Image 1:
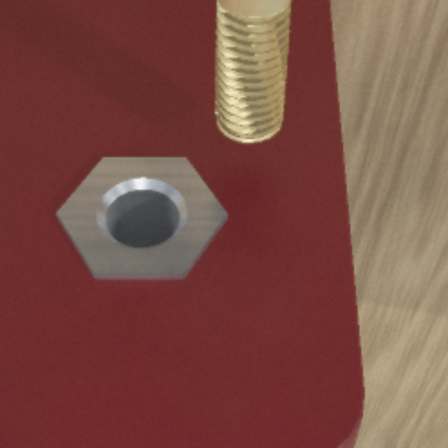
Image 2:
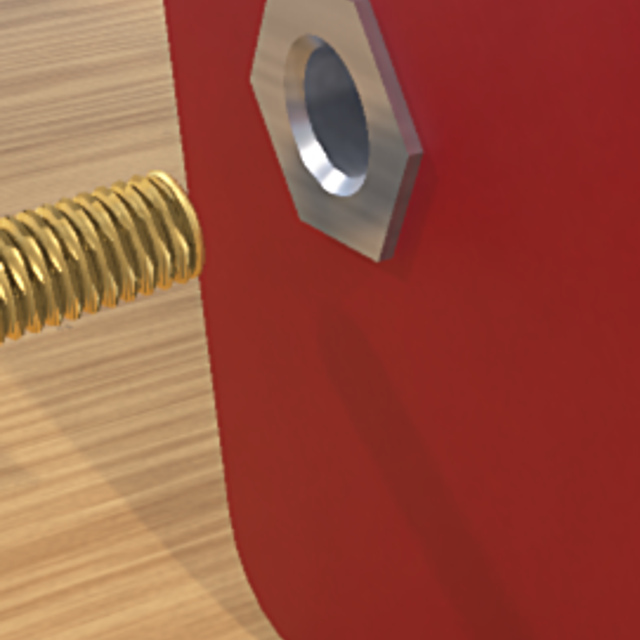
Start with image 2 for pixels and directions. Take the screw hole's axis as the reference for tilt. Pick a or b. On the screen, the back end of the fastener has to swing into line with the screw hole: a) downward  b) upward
b
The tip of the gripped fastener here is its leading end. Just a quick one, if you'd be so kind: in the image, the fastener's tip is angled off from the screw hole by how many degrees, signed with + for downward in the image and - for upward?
-3°
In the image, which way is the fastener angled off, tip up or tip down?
Tip up
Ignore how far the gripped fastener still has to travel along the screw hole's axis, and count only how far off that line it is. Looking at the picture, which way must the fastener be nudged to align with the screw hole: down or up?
Up
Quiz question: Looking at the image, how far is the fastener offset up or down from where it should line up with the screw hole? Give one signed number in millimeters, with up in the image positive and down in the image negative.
-4.5 mm
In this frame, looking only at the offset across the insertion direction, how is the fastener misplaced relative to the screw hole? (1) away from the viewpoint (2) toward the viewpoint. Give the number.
1
